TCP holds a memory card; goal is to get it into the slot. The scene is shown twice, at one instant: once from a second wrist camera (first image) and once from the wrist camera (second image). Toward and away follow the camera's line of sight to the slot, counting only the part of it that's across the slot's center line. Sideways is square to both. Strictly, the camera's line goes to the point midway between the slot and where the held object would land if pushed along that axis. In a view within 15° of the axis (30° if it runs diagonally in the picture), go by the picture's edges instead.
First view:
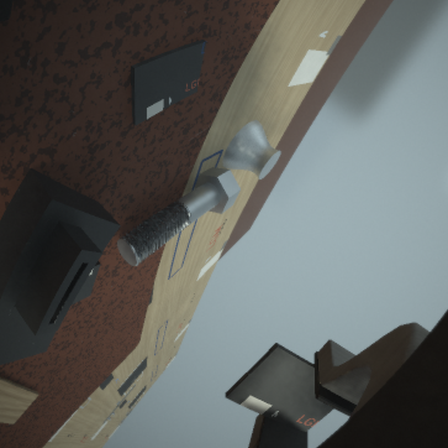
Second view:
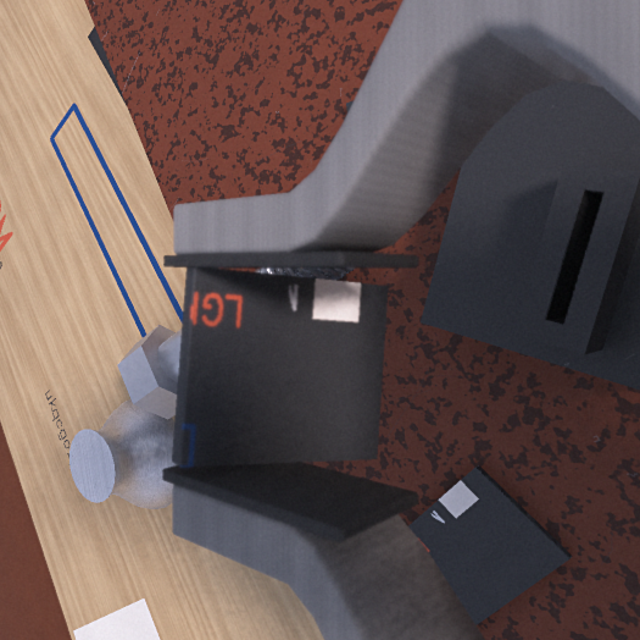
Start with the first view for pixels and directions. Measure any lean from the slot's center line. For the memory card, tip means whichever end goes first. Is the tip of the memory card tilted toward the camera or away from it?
toward
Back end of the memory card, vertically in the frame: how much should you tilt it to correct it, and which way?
7°, down
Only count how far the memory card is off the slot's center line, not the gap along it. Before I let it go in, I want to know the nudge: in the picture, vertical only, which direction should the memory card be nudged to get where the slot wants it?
Down
